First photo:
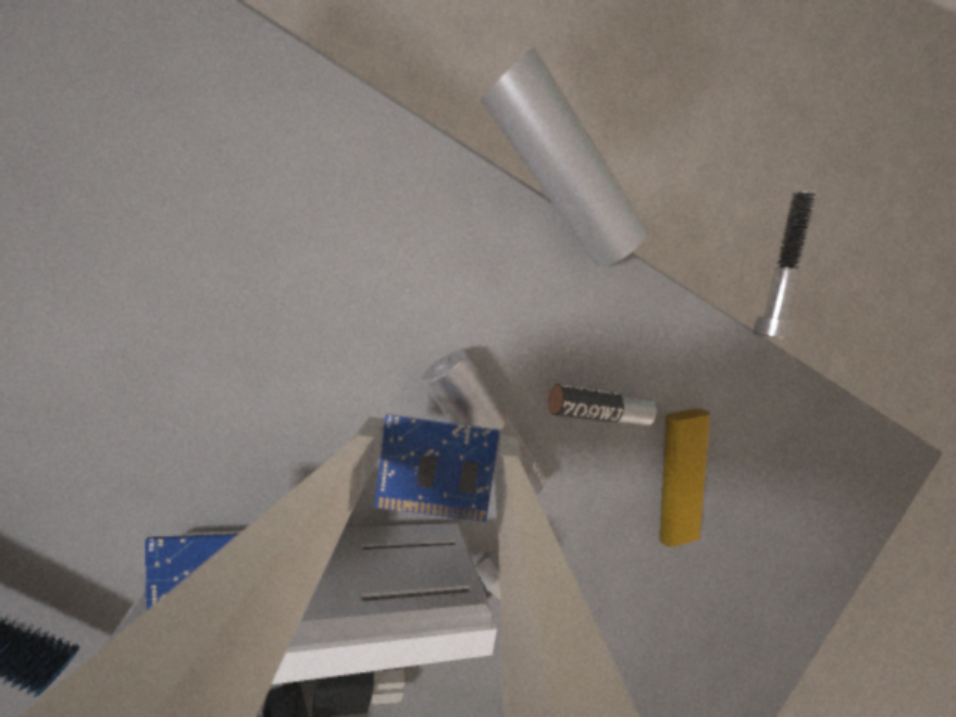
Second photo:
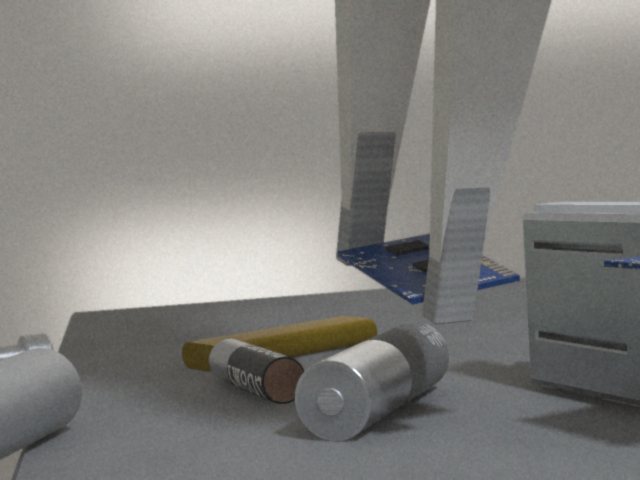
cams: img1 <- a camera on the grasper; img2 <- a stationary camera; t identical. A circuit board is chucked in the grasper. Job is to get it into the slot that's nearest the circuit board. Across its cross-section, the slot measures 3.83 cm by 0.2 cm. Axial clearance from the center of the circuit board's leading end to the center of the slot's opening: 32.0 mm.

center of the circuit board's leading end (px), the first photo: (430, 514)
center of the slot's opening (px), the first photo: (418, 593)
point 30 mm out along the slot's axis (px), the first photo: (427, 517)
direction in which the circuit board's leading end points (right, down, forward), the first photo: [-0.14, 0.98, 0.11]
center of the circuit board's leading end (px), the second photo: (477, 255)
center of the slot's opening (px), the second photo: (574, 247)
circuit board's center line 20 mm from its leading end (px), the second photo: (413, 268)
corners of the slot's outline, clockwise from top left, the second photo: (532, 242), (621, 246), (621, 254), (532, 248)
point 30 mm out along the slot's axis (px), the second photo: (485, 257)
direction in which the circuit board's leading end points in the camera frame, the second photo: [0.89, -0.17, 0.43]
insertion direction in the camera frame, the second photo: [0.89, -0.08, 0.46]
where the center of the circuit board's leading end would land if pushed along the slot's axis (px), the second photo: (573, 244)
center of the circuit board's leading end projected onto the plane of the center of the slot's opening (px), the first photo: (420, 594)

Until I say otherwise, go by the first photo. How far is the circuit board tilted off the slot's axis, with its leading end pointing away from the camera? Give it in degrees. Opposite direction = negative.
-5

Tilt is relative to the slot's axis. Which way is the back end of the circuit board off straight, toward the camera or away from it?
Away from the camera, by 5°.

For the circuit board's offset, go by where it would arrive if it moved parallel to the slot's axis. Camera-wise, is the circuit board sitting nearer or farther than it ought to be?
nearer

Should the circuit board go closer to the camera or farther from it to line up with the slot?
Farther

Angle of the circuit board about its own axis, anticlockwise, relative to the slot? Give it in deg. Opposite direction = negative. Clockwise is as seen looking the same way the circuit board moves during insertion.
-16

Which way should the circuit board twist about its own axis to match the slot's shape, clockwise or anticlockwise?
anticlockwise

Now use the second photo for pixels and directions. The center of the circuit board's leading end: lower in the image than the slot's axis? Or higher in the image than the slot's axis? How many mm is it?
0.9 mm higher

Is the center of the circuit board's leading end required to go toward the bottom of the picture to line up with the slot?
yes
